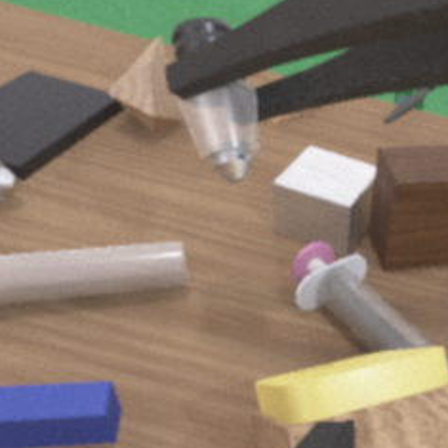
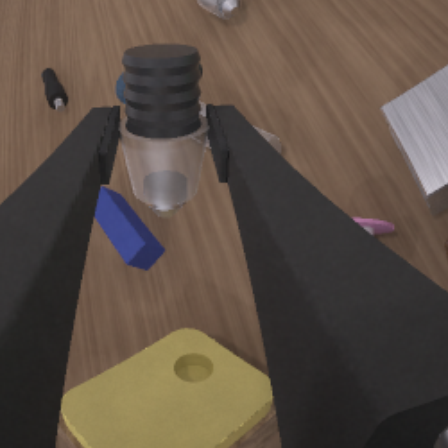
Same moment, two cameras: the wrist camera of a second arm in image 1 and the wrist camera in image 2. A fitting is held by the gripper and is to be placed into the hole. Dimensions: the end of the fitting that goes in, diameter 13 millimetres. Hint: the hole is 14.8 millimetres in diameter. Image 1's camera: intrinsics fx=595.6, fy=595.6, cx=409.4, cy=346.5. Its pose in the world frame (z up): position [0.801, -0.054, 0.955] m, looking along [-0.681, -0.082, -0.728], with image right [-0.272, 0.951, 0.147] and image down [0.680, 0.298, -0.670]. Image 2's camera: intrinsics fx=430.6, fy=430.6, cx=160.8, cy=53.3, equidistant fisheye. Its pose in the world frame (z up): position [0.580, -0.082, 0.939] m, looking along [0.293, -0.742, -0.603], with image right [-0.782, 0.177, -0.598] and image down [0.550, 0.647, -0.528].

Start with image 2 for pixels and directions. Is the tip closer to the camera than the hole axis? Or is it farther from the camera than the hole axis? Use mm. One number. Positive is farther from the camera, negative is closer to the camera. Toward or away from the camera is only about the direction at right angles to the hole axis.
+8.0
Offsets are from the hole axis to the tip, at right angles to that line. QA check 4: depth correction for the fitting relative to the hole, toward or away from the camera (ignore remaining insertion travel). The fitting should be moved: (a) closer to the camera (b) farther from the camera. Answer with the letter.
a
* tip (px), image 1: (236, 180)
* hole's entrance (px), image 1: (313, 369)
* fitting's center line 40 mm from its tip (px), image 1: (209, 62)
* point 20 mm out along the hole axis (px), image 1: (301, 314)
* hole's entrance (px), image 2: (193, 367)
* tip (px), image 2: (166, 212)
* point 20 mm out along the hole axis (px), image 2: (194, 335)
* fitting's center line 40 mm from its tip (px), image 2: (162, 86)
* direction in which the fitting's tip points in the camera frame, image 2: [0.03, 0.98, 0.20]
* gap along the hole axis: 68.2 mm
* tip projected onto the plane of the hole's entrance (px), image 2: (170, 352)
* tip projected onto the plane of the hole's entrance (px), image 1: (281, 377)
